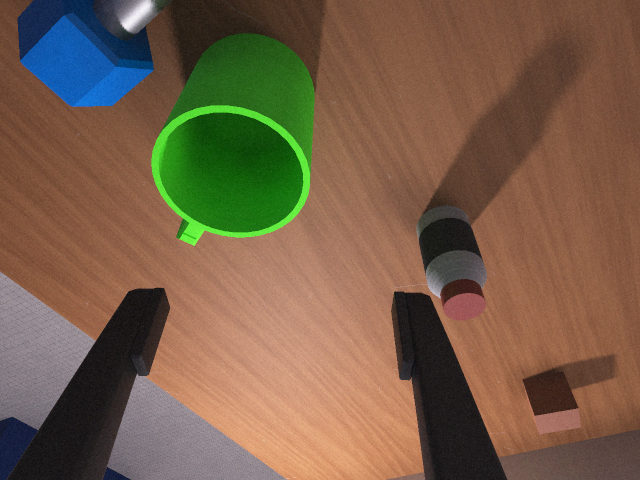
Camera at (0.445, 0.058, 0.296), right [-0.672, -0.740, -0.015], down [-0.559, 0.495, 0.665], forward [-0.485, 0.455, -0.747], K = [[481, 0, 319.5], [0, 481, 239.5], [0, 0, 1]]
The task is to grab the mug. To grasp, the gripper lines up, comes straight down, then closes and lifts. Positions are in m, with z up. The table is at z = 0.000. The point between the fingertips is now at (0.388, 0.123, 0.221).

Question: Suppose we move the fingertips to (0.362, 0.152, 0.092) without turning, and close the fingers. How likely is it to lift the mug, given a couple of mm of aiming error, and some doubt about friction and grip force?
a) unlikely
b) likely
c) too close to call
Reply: c

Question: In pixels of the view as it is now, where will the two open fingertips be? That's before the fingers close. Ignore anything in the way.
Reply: (244, 150) and (352, 152)

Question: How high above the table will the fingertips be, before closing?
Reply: 0.092 m

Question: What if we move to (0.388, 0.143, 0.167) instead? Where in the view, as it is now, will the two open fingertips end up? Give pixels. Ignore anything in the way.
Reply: (172, 203) and (328, 205)
